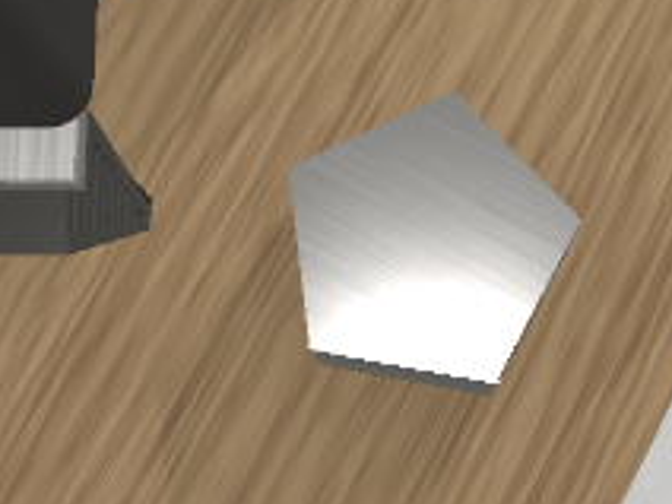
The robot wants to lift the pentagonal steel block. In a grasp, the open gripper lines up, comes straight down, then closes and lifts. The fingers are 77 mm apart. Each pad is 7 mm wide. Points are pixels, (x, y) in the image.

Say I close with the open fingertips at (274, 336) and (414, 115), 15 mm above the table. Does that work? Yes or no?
No
